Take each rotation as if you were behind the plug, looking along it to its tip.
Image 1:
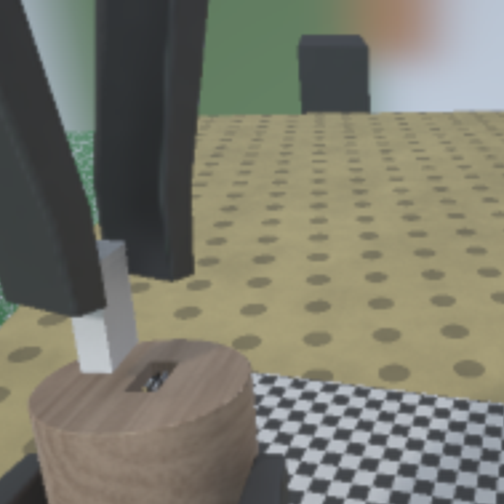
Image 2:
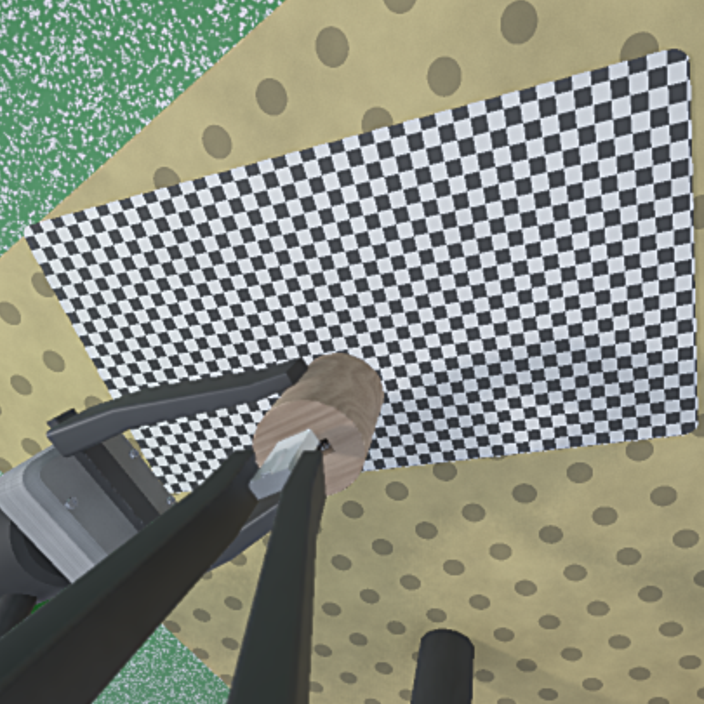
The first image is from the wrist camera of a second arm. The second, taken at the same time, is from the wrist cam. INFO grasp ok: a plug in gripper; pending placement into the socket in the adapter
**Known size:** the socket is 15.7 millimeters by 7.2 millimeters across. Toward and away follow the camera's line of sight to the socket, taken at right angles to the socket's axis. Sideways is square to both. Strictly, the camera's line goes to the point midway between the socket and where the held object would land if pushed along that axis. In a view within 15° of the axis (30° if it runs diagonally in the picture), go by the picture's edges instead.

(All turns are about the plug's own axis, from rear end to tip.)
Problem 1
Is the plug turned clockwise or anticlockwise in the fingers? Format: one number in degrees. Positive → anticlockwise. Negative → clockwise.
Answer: 27
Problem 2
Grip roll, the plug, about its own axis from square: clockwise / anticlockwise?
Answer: anticlockwise
